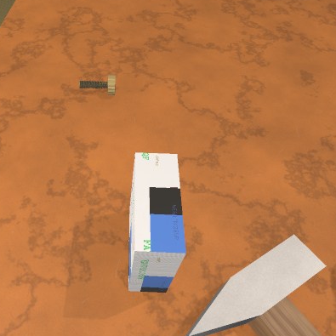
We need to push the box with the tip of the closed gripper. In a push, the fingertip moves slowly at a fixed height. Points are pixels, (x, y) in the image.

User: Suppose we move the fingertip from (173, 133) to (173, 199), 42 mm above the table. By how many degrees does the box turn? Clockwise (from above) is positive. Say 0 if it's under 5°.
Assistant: 7
